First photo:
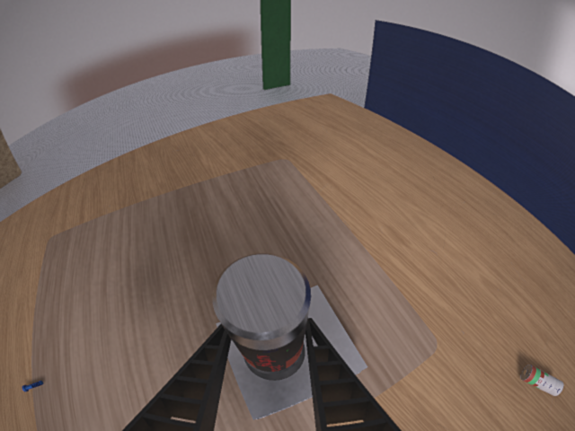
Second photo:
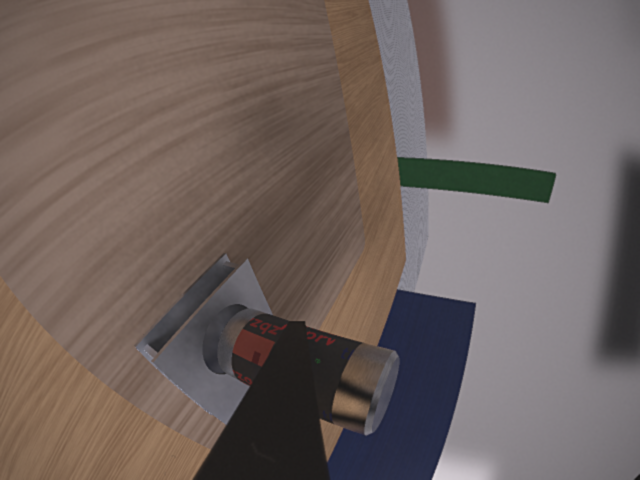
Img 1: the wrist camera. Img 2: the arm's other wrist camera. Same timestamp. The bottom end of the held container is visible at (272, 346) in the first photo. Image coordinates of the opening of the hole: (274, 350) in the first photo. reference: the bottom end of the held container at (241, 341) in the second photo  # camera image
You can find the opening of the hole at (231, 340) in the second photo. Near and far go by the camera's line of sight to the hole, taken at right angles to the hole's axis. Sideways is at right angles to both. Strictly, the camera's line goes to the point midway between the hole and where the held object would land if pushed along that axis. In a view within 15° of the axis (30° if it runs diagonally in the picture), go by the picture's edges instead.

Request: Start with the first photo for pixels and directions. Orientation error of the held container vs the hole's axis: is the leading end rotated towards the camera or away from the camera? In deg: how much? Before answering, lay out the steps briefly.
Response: If it were straight, the held container would be seen about 16° from end-on
It's seen about 16° from end-on
Its back end leans 16 - 16 = 0°
Answer: 0 degrees
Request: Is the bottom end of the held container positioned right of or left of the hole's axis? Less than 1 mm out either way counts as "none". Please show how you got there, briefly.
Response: Leading end at (272, 346), hole at (274, 350)
Gap along the axis ≈ 5.6 mm
Pushed straight in, it lands at (272, 348)
Its miss has a component of 0.8 px left
Scale that way ≈ 1.65 px/mm
Offset = 0.8 / 1.65 = 0.5 mm
Answer: none
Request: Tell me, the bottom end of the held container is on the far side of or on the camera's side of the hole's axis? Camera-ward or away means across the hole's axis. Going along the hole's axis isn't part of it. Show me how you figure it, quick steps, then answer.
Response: The first photo: leading end at (272, 346), hole at (274, 350)
The second photo: leading end at (241, 341), hole at (231, 340)
Let g be the gap along the axis, d the offset away from the first photo's camera, and s the offset to the right in the first photo
s ≈ -0.5 mm
In the first photo it looks 2.8 mm out along the axis: 0.26 g + 0.97 d + 0.01 s = 2.8
In the second photo it looks 4.5 mm out along the axis: 0.77 g + 0.34 d + 0.54 s = 4.5
Solving: g = 5.6 mm, d = 1.4 mm
Answer: Far side
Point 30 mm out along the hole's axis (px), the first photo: (270, 336)
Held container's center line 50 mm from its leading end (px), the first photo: (265, 315)
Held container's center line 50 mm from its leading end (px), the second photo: (334, 378)
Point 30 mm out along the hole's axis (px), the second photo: (280, 361)
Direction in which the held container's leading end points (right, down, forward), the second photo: [-0.88, -0.13, 0.46]
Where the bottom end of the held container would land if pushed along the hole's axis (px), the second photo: (232, 337)
